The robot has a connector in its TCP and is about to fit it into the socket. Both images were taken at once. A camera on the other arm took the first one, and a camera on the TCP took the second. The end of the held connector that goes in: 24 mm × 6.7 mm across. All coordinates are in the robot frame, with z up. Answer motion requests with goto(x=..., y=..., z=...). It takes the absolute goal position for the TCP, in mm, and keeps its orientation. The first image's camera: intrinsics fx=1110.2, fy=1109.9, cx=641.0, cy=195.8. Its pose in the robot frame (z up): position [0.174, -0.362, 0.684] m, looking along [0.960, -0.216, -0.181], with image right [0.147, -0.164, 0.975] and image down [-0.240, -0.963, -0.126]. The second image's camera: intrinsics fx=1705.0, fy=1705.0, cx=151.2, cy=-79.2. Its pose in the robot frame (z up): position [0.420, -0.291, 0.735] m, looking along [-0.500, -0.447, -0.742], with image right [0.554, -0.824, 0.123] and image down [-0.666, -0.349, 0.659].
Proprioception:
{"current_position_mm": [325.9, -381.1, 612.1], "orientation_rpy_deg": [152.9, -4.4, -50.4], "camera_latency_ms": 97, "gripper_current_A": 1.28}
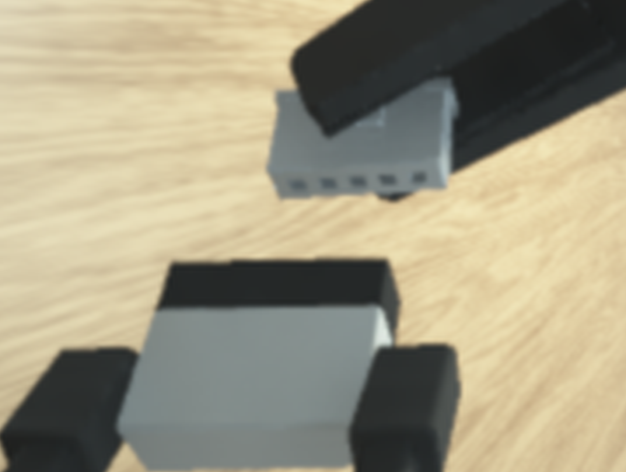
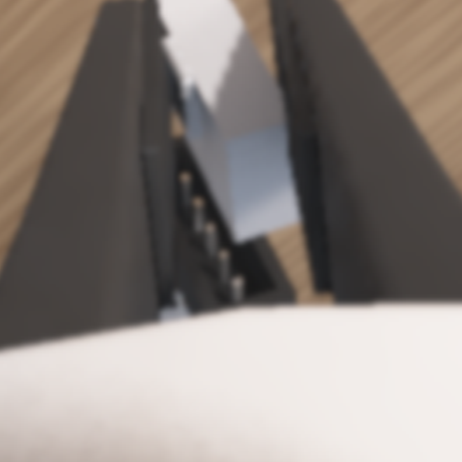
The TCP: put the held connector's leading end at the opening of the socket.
goto(x=310.8, y=-390.5, z=606.6)

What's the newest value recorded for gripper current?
1.28 A

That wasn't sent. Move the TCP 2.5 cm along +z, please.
goto(x=325.9, y=-381.1, z=637.1)
